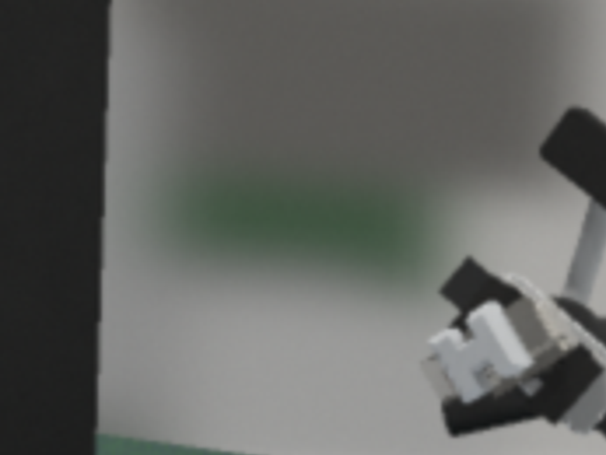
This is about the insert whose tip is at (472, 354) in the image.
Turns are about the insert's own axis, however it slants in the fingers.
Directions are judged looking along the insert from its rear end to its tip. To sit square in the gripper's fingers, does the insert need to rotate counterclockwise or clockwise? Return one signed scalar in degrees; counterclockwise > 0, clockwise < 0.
-18
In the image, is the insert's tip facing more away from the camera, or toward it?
toward
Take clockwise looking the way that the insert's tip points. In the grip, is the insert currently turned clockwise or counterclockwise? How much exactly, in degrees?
counterclockwise, 18°
